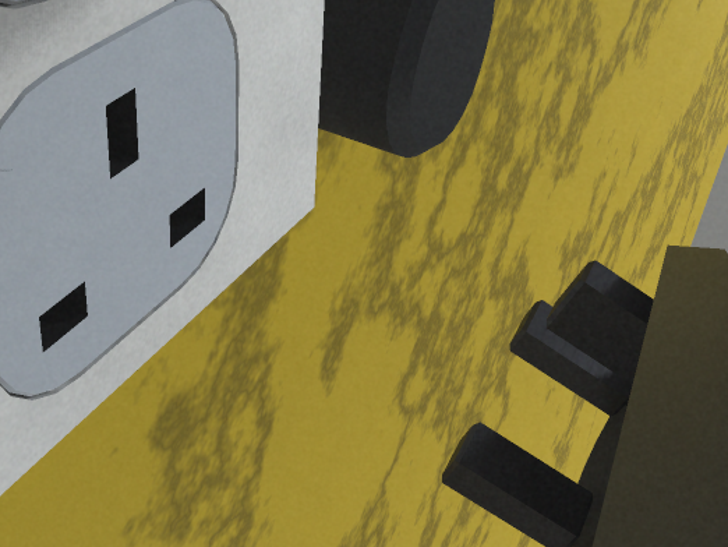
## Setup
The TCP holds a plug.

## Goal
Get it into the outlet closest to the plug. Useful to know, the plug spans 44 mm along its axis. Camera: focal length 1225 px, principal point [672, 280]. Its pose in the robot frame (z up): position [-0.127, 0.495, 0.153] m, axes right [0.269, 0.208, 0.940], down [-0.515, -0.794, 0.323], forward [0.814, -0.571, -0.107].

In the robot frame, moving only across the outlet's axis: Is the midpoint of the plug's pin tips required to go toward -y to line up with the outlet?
no

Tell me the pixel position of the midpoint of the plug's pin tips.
[532, 333]

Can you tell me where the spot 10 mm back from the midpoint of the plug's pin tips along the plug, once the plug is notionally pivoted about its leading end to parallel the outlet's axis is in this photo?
[619, 364]

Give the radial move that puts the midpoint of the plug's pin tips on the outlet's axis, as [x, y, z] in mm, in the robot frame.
[-3.3, 2.2, 0.0]

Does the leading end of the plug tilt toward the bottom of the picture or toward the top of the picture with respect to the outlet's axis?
up

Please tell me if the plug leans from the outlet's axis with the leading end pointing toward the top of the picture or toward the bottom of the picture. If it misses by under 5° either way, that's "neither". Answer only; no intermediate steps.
up

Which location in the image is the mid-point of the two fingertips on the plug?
[676, 401]

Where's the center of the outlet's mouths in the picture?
[126, 193]

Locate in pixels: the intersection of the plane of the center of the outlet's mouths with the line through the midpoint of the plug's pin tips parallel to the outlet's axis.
[145, 196]

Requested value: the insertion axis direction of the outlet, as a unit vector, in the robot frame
[0.00, 0.00, -1.00]

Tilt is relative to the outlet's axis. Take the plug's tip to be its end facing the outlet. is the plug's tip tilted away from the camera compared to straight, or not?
no

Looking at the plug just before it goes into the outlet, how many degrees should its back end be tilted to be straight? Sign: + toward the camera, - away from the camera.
+18.2°

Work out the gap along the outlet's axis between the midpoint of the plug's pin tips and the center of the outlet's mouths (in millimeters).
46.4

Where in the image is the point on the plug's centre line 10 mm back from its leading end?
[609, 383]

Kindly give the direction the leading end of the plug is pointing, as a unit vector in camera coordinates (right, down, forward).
[-0.81, -0.55, -0.18]

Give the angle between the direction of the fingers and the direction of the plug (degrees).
78.8

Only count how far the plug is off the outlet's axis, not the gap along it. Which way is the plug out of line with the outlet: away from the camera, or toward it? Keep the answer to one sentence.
It is out of line away from the camera.

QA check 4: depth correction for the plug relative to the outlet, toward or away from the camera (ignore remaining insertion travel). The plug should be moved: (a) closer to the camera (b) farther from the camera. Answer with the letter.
a

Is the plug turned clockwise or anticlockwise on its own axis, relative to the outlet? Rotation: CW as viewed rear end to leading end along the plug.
anticlockwise

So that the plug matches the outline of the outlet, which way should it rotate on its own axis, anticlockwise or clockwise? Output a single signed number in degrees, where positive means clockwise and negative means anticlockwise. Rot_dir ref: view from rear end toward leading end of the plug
2.2
